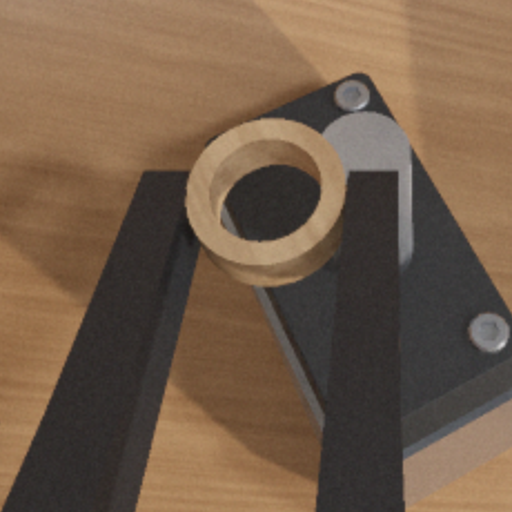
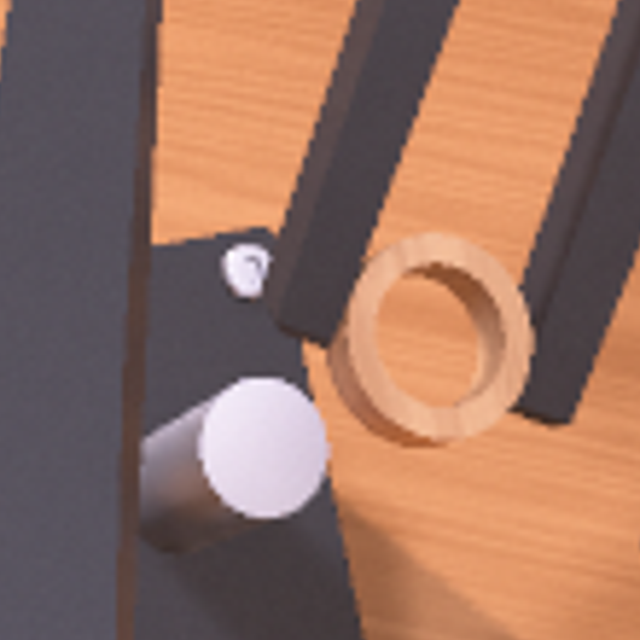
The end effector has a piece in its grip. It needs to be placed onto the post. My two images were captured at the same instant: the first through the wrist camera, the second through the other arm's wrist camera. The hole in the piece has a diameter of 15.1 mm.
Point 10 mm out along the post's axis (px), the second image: [291, 433]
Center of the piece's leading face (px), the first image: [273, 213]
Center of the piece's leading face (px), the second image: [414, 346]
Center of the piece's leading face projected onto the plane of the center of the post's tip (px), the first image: [280, 236]
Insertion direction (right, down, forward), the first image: [0.00, 0.56, 0.83]
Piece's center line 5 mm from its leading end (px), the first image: [268, 197]

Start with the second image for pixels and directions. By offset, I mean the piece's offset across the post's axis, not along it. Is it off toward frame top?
Yes

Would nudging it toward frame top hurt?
Yes
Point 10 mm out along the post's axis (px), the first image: [360, 121]
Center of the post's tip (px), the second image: [264, 446]
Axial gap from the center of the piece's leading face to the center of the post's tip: 8.1 mm
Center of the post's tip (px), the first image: [363, 153]
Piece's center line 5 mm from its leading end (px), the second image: [431, 338]
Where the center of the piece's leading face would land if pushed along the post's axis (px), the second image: [391, 358]

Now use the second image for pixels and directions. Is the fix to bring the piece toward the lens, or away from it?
Toward the lens, 17.7 mm.

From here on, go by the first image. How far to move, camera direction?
10.7 mm away from the camera.
